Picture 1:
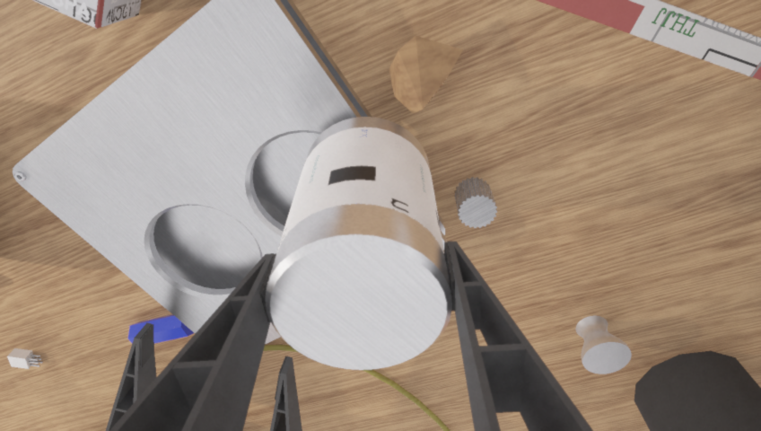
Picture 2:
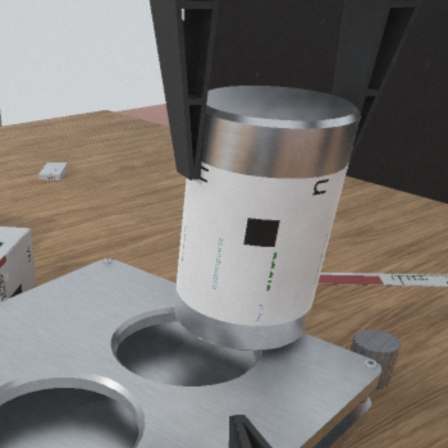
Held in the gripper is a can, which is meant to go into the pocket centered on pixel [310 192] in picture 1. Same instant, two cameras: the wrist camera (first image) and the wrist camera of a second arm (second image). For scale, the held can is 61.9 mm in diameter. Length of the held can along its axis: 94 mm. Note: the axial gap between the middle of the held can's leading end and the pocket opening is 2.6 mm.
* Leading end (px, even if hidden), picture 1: [367, 173]
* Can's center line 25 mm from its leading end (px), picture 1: [365, 200]
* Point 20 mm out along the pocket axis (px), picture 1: [303, 212]
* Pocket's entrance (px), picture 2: [185, 342]
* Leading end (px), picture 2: [239, 316]
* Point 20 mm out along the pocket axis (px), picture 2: [187, 303]
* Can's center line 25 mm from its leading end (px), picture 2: [247, 268]
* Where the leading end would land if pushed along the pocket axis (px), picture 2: [238, 321]
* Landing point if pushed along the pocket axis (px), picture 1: [367, 171]
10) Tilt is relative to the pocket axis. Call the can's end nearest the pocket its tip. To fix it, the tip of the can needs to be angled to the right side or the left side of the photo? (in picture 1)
It needs to be angled to the right side.
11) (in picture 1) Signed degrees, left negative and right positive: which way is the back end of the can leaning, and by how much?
+2°
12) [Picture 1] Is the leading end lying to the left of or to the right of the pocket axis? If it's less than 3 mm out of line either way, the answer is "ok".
Right
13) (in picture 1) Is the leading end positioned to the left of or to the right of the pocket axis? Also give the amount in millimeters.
25.8 mm right
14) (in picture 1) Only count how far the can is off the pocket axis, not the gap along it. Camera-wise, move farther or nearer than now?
Farther
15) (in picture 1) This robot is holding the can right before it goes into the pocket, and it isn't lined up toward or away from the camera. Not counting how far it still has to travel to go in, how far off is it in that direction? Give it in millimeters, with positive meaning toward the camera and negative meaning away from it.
+20.1 mm
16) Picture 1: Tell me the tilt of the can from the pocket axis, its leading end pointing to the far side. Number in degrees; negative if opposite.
-2
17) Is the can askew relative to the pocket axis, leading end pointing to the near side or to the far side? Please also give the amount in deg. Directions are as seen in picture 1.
2° to the near side
